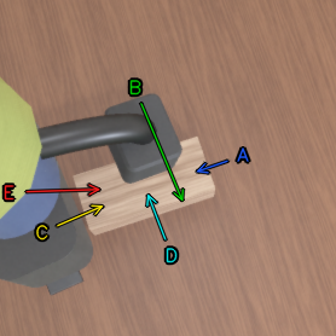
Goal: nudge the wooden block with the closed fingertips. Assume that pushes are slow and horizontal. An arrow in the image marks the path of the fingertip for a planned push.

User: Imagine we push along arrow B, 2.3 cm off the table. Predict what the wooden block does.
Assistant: It slides, and turns clockwise by about 45° (seen from above).
